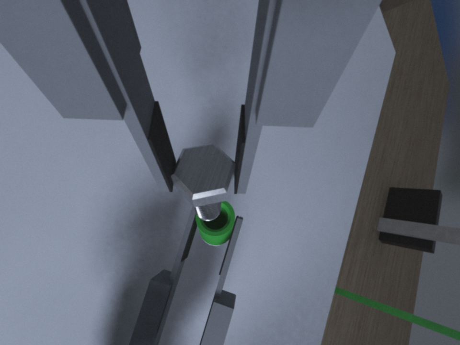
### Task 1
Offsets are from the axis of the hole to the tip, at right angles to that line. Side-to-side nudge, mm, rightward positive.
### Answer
4 mm
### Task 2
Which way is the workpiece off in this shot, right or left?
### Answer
It's off to the left.
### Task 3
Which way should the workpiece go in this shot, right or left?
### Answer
It should go right.
